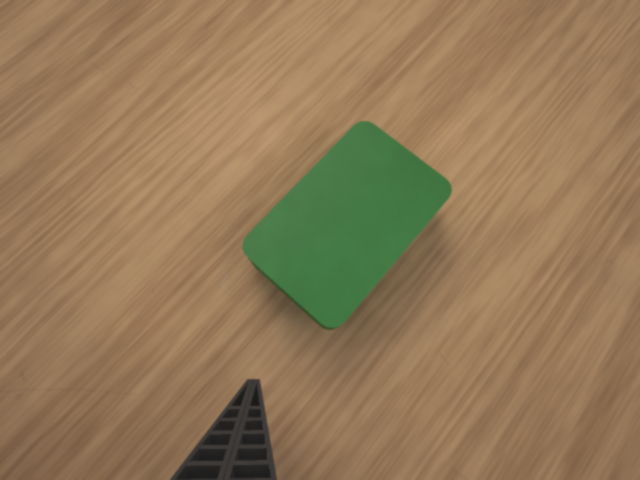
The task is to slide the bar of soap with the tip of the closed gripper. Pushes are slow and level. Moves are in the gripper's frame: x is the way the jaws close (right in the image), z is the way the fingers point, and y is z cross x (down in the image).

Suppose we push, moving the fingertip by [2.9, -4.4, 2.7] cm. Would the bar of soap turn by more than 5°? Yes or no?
No

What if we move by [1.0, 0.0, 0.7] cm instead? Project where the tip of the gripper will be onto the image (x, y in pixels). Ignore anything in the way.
[280, 382]
